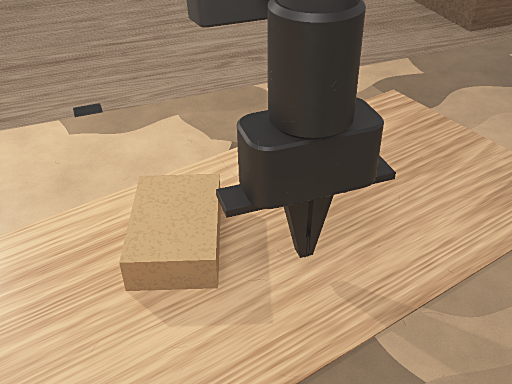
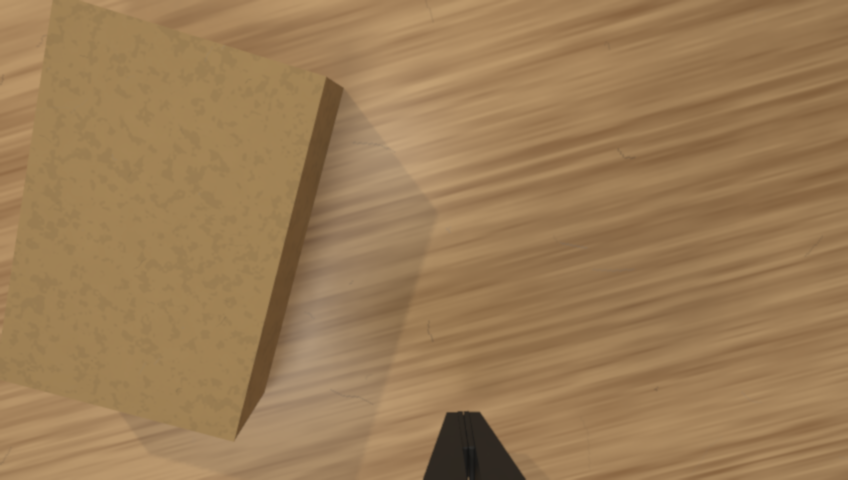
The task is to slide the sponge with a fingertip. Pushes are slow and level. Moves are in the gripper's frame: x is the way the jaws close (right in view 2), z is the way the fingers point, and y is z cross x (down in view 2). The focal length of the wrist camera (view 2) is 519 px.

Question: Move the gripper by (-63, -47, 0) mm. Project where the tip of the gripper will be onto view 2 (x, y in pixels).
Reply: (218, 263)

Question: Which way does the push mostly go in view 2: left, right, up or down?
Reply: left

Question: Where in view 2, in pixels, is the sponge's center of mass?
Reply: (177, 226)

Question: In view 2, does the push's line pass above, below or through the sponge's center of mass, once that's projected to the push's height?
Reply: Through it

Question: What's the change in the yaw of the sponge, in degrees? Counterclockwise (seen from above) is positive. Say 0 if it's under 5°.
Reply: 0

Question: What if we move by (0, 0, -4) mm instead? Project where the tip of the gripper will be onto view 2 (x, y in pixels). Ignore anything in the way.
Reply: (464, 433)

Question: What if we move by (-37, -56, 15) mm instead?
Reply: (328, 217)

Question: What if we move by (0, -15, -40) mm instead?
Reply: (478, 464)
